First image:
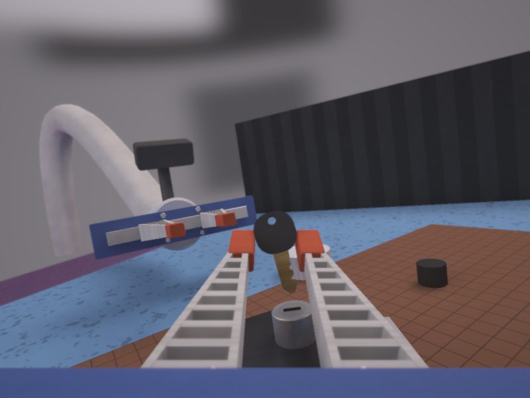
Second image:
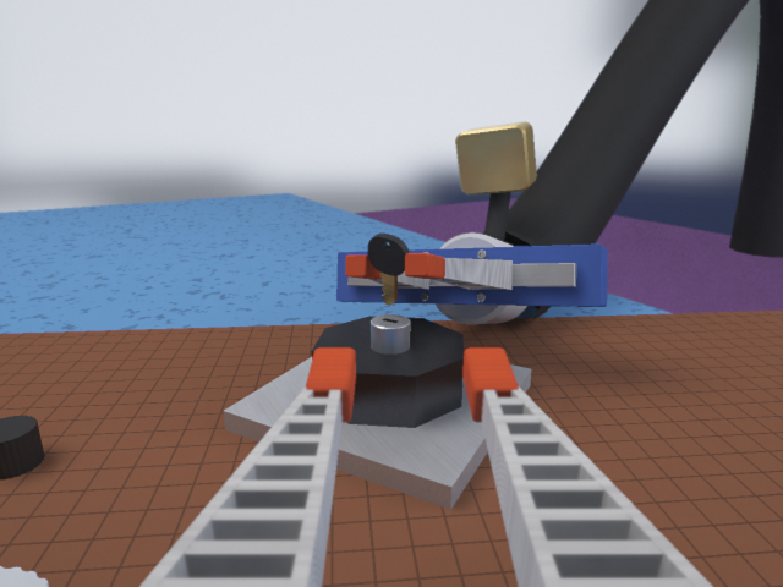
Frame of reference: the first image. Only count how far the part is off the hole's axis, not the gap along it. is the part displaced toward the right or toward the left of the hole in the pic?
toward the right
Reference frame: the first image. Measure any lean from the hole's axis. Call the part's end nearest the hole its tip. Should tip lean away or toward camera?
away
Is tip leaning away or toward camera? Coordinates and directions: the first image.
toward
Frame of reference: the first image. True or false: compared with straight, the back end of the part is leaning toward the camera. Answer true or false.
false
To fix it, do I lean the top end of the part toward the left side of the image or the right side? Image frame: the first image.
Right side
